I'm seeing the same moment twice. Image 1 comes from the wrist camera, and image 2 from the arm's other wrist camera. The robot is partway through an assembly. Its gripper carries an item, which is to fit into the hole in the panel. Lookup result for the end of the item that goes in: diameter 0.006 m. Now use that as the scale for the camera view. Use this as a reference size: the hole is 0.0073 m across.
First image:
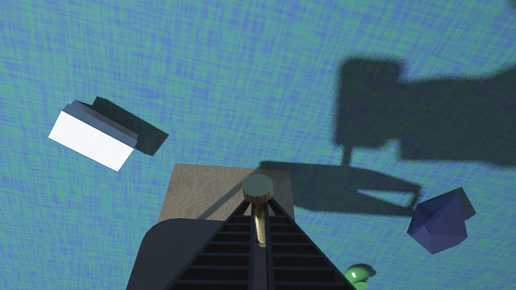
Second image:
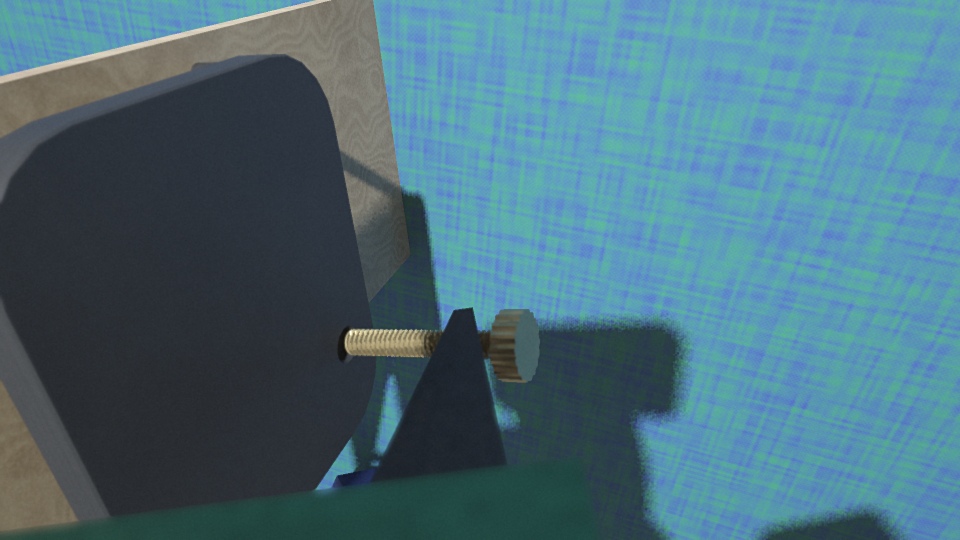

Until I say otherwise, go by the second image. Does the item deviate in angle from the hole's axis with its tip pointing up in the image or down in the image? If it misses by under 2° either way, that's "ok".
Down

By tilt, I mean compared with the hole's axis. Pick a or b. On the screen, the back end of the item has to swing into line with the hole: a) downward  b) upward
a

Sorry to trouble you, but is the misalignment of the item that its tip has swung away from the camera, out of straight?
Yes

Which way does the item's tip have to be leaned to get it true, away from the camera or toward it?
Toward

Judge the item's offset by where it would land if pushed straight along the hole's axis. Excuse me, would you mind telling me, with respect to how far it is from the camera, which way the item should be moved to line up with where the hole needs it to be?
Nearer the camera

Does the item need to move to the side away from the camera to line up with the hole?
No
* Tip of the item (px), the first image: (263, 238)
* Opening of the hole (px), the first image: (263, 240)
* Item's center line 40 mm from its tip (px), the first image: (257, 187)
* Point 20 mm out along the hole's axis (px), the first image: (266, 215)
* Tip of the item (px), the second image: (351, 342)
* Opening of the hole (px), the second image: (347, 344)
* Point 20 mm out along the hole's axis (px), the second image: (430, 355)
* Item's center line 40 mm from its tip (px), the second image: (518, 345)
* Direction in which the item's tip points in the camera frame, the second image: [-0.90, 0.03, 0.43]
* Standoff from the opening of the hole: 1 mm
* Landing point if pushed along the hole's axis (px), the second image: (349, 341)
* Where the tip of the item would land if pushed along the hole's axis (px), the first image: (262, 239)
